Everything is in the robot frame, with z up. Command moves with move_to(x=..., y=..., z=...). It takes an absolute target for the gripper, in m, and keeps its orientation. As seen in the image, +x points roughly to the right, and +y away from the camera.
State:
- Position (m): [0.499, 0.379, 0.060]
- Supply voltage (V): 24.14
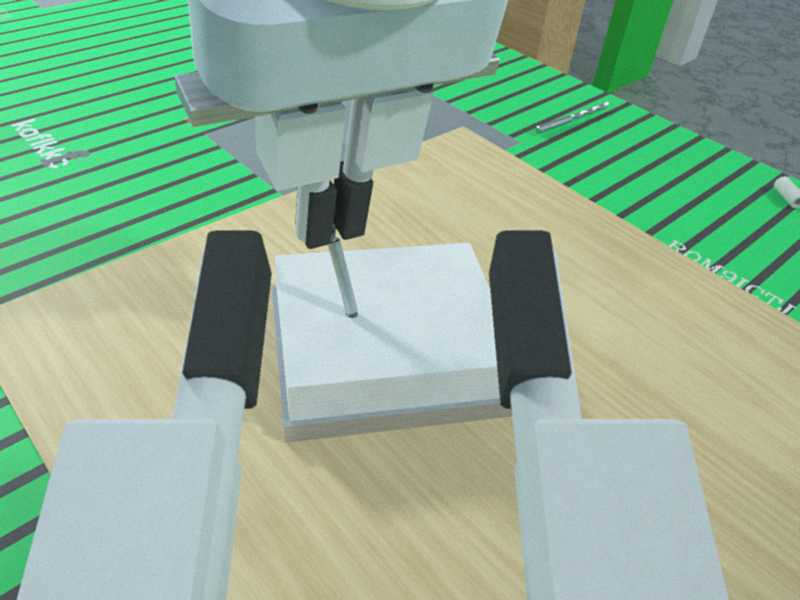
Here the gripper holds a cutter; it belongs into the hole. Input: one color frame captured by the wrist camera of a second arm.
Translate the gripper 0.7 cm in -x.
move_to(x=0.492, y=0.379, z=0.060)

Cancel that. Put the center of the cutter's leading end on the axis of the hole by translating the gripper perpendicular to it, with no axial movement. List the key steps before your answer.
Now at [0.499, 0.379, 0.060]
Move by [0.000, 0.001, 0.000]
x: 0.499 + 0.000 = 0.499
y: 0.379 + 0.001 = 0.380
z: 0.060 + 0.000 = 0.060
Answer: move_to(x=0.499, y=0.380, z=0.060)
